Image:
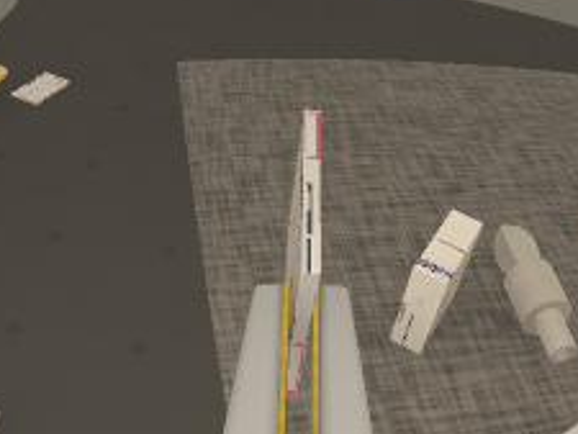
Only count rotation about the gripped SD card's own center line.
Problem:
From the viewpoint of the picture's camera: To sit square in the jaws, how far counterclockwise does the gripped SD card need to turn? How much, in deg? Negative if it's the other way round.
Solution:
+5
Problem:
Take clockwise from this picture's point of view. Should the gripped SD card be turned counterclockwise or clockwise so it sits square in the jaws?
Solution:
Counterclockwise
